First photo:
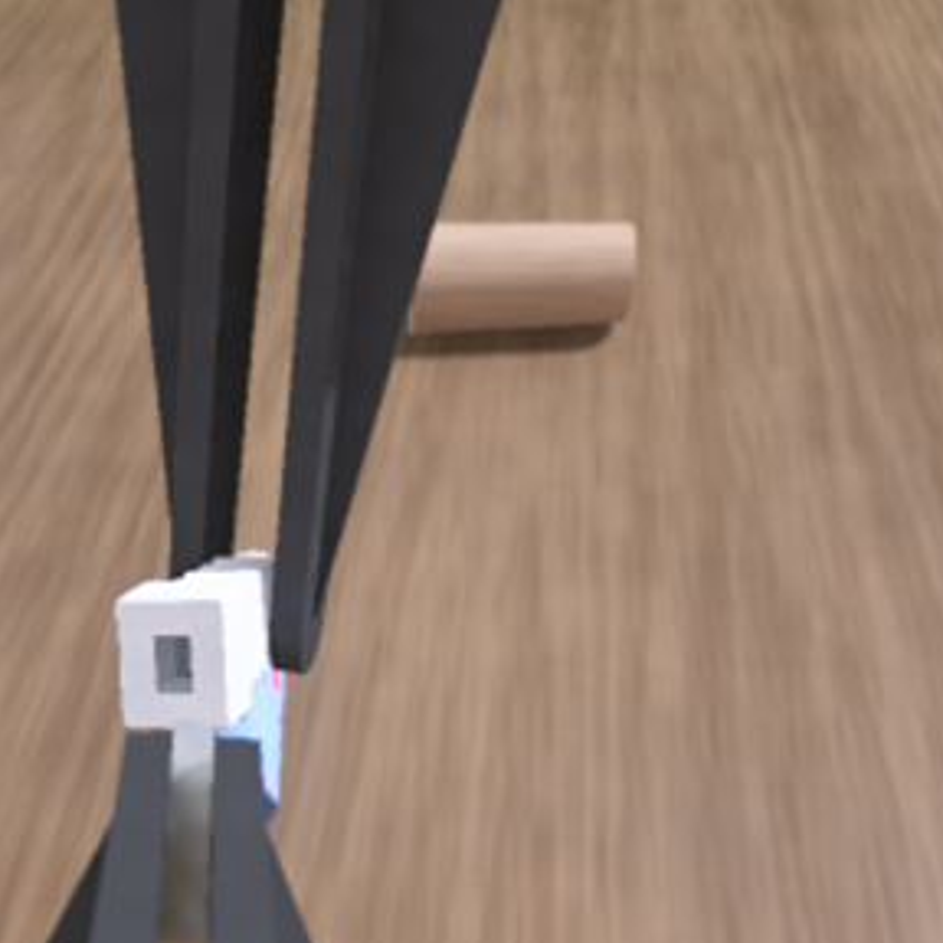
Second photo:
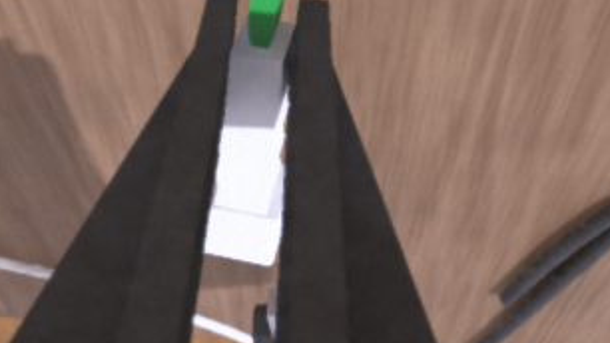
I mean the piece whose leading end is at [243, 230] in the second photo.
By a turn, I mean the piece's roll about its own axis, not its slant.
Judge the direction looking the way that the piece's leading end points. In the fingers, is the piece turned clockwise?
Yes
